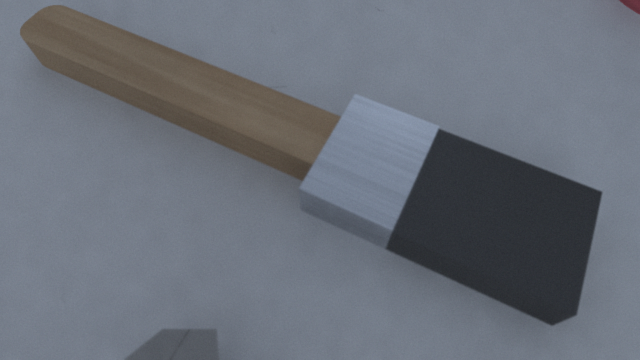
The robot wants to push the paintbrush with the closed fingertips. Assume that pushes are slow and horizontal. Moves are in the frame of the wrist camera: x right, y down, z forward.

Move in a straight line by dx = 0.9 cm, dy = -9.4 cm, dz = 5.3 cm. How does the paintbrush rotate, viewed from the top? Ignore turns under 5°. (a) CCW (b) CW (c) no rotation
b
